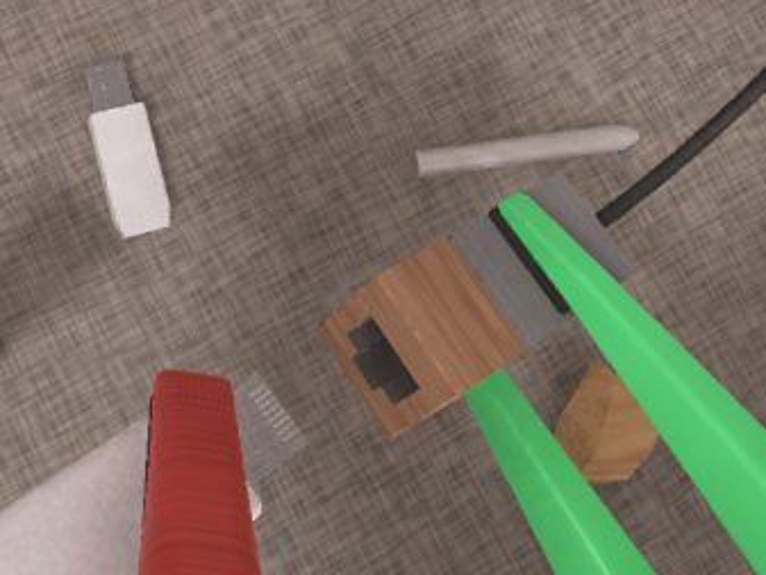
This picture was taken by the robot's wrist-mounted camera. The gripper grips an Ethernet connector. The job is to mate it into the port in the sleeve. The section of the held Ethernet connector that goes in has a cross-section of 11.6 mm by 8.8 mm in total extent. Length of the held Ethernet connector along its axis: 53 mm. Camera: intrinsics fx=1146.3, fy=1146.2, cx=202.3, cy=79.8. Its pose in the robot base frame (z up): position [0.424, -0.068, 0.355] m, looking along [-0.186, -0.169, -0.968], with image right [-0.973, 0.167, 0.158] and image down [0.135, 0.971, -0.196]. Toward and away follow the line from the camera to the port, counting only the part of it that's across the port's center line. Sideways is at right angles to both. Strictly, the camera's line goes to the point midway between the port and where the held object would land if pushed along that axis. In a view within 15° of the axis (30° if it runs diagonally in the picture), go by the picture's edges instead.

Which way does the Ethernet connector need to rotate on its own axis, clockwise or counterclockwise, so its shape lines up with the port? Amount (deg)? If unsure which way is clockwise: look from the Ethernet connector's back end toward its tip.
clockwise, 2 degrees

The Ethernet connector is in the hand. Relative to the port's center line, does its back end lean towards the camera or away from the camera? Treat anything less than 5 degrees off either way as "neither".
towards

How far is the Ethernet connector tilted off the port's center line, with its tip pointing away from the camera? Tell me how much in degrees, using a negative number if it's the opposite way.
10

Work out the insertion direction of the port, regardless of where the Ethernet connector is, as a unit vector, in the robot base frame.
[-0.88, -0.24, -0.42]

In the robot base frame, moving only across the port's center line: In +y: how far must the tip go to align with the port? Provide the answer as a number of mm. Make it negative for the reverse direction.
1.7
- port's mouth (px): (382, 360)
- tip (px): (270, 416)
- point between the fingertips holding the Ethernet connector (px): (173, 460)
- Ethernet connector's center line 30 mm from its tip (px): (116, 530)
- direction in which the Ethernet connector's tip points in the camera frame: [0.63, -0.22, 0.74]
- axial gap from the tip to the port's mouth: 22.1 mm
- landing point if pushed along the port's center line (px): (378, 349)
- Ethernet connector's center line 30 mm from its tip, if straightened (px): (89, 528)
